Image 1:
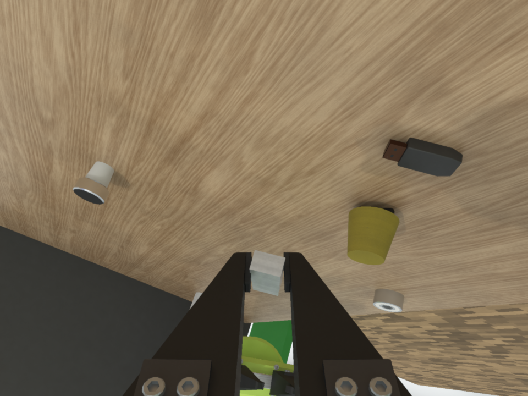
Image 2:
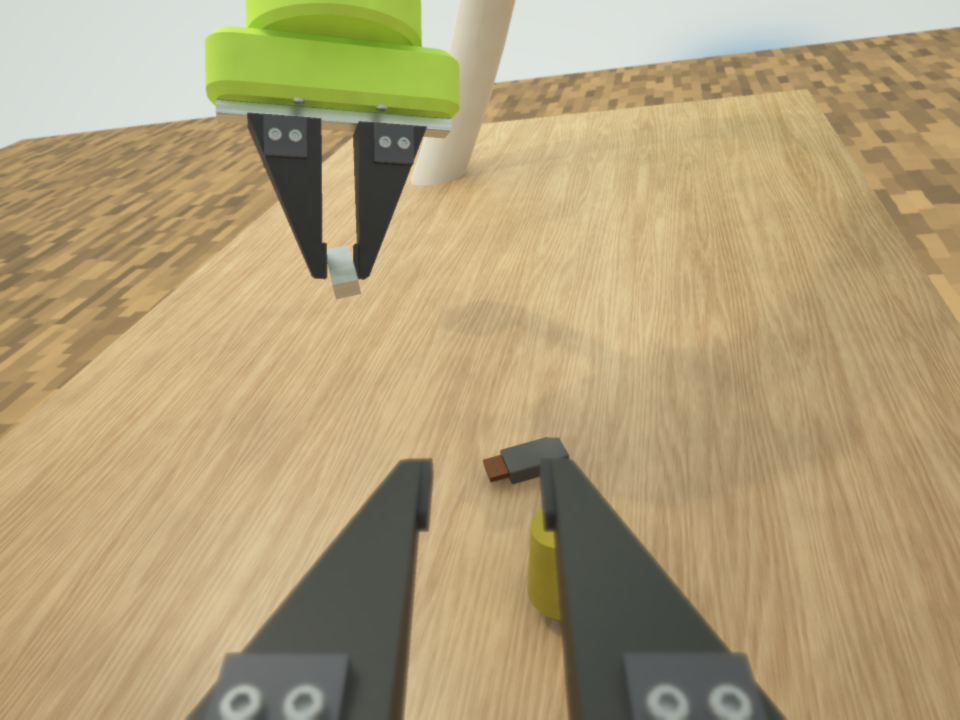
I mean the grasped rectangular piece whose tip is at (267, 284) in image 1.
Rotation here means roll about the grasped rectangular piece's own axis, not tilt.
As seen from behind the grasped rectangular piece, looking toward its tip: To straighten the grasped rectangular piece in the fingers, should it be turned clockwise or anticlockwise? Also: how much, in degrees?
15° anticlockwise

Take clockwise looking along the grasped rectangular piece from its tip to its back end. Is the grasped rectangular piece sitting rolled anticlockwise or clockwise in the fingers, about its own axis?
Anticlockwise

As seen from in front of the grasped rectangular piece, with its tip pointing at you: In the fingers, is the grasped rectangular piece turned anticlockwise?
Yes

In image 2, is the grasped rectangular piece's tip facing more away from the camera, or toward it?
Toward

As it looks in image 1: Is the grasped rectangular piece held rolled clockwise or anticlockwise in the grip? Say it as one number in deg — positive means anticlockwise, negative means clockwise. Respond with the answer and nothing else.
-15
